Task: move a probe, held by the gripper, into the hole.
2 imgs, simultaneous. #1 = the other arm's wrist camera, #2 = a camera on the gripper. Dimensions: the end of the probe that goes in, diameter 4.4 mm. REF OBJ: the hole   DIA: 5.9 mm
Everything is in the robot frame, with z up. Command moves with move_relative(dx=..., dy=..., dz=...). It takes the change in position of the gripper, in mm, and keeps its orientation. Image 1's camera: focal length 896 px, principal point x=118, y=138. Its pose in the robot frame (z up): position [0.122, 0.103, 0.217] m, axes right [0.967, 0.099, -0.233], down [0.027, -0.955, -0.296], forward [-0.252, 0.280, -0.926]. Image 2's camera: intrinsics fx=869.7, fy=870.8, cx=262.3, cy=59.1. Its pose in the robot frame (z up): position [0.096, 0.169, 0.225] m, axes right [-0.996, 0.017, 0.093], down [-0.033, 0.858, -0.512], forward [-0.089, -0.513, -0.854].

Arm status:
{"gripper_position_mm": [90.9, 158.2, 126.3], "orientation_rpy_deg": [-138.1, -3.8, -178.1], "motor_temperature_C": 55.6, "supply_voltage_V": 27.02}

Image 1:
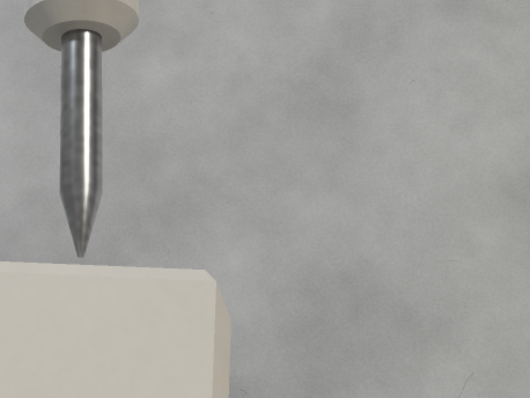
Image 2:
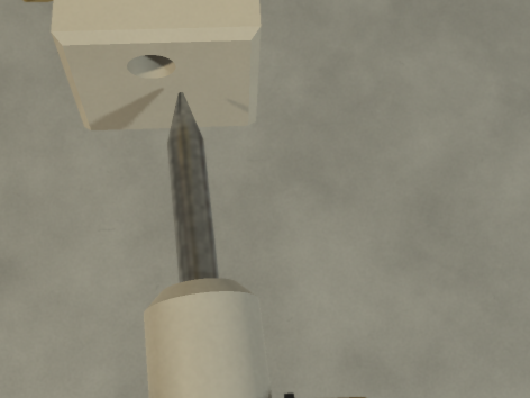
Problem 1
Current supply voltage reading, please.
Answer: 27.02 V
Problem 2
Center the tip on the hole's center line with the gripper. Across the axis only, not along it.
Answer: move_relative(dx=3.6, dy=0.2, dz=2.6)
